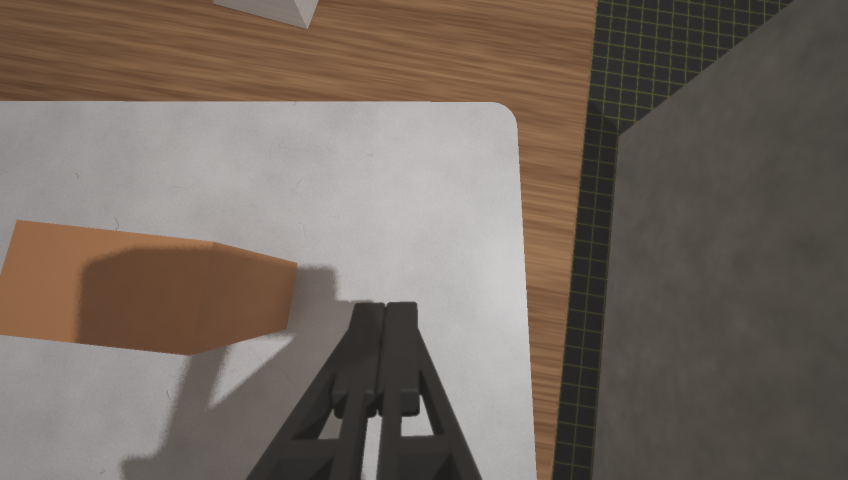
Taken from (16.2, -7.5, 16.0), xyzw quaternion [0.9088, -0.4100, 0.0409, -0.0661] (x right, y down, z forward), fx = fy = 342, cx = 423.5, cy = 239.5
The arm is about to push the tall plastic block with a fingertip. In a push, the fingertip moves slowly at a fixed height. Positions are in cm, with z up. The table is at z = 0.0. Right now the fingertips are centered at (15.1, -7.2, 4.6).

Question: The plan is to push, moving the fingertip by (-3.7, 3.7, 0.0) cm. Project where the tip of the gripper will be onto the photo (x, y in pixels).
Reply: (223, 324)

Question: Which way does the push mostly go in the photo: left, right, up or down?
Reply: left

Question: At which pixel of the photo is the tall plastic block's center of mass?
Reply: (185, 287)

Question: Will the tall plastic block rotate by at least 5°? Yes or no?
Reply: Yes

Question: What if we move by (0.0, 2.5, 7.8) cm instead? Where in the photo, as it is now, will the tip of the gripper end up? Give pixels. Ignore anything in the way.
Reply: (145, 196)

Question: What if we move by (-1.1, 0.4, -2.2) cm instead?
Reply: (365, 325)
